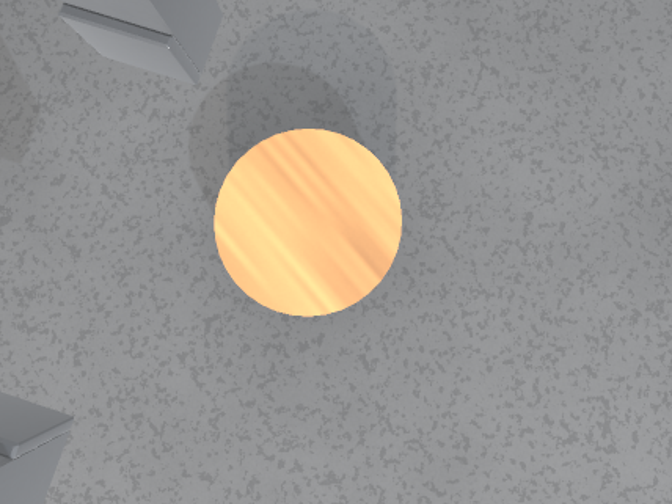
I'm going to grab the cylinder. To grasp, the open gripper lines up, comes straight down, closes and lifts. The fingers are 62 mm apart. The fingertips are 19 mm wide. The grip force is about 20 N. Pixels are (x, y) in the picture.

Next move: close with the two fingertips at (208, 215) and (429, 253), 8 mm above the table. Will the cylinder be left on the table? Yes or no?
No
